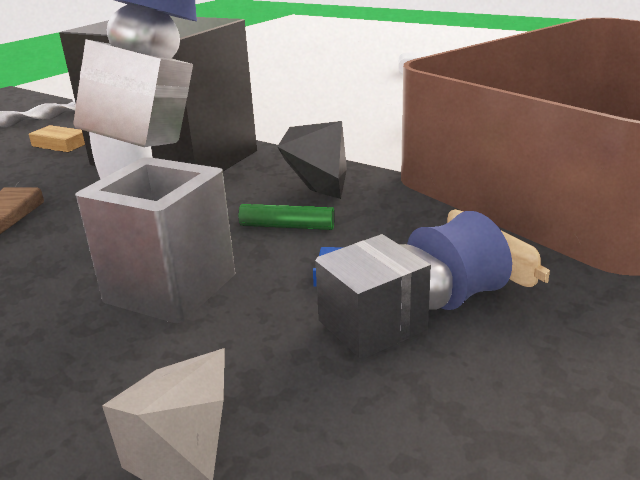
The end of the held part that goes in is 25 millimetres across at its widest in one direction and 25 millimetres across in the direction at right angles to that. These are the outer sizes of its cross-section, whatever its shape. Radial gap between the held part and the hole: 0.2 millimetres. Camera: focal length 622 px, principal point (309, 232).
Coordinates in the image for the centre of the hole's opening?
(151, 181)
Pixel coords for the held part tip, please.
(128, 135)
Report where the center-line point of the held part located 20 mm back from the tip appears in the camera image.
(138, 75)
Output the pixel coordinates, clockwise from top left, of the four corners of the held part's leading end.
(75, 127), (114, 125), (175, 142), (143, 147)
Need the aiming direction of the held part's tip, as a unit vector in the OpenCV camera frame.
[-0.24, 0.94, 0.24]
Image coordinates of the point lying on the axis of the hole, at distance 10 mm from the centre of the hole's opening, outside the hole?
(146, 155)
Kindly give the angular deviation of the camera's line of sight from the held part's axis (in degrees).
81 degrees
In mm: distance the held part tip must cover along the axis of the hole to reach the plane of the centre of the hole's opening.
19.4 mm
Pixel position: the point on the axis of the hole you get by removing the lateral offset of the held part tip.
(141, 129)
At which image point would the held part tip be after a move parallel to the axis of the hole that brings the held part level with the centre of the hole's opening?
(138, 189)
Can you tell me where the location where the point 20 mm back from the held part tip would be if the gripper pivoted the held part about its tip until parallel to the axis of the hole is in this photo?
(116, 75)
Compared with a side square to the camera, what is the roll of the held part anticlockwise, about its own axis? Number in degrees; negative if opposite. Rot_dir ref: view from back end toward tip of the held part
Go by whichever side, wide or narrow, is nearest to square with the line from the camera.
-27
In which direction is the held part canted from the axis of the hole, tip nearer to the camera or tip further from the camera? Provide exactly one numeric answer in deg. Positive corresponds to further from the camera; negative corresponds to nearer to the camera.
-8
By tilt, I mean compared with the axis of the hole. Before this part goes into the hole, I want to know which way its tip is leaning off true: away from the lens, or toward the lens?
Toward the lens
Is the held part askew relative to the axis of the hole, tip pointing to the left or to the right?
Left
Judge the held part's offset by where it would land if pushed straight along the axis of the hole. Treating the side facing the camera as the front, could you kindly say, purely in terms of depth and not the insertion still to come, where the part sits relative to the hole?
In front of it
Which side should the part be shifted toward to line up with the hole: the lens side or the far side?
the far side
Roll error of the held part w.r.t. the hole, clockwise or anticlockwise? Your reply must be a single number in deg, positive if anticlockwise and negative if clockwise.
13
